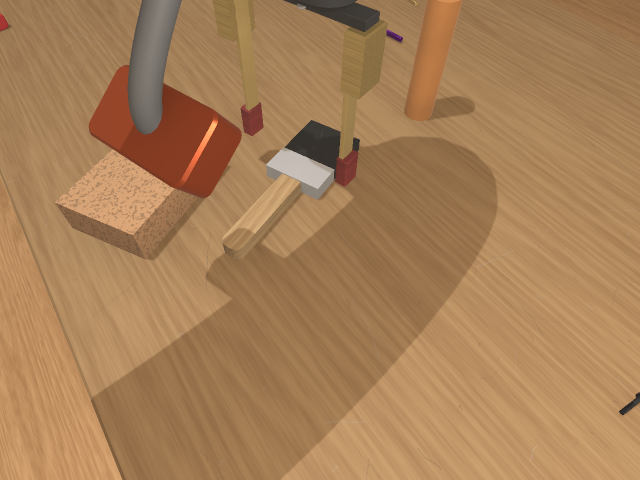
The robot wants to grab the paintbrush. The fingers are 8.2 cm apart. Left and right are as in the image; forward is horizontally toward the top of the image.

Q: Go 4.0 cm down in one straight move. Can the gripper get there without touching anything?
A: No
